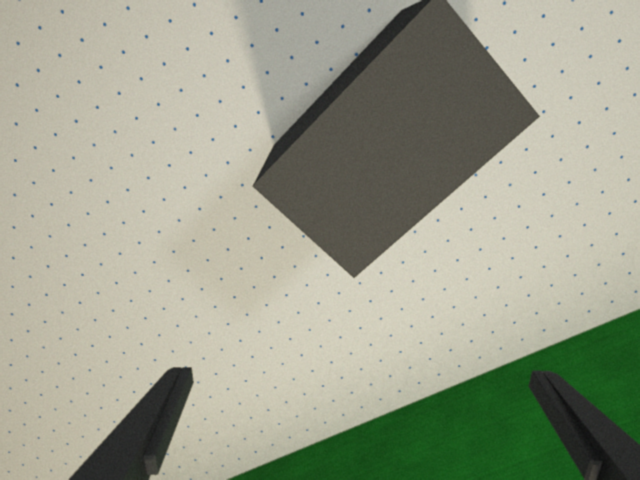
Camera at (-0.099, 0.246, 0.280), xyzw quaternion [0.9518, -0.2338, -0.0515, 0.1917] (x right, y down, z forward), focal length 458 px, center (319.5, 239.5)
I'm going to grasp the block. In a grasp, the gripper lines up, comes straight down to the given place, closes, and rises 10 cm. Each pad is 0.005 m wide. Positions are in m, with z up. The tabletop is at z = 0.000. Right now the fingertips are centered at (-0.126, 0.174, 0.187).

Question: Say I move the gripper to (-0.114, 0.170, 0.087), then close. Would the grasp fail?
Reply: Yes.

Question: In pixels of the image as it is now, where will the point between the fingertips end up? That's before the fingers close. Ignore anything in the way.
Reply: (372, 224)

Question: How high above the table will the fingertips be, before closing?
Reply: 0.087 m
